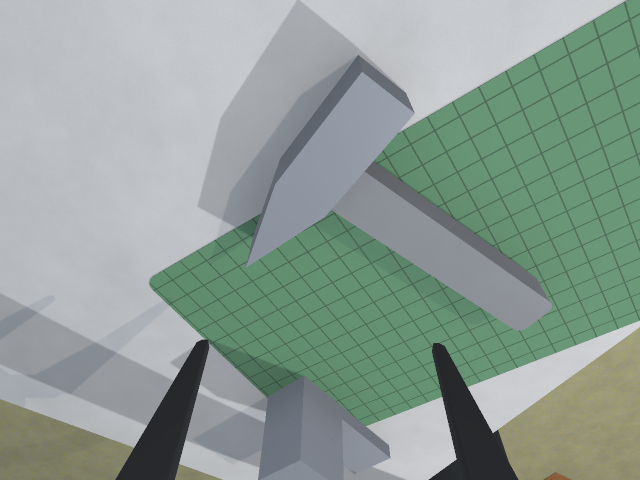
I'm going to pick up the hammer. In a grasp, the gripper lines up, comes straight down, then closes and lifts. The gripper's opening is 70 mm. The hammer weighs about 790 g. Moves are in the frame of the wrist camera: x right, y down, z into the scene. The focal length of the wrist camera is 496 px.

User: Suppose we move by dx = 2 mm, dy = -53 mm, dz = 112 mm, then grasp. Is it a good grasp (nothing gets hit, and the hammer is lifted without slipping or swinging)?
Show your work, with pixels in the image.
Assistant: Open fingertips: (259, 202) and (389, 204)
Their height above the table: 20 mm
Way in: a finger hits the hammer at (393, 210).
Answer: No.

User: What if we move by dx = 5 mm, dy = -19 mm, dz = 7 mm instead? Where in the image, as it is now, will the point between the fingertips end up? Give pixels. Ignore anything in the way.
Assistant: (336, 284)

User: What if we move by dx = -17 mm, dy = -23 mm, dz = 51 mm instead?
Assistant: (278, 263)

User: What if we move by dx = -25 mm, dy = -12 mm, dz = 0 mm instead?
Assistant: (239, 308)

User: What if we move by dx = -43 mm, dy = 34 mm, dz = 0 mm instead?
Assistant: (184, 452)

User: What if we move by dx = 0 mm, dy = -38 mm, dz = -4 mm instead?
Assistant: (320, 224)

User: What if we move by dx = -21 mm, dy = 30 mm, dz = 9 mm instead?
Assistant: (255, 431)

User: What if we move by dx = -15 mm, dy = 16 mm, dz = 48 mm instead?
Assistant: (283, 360)
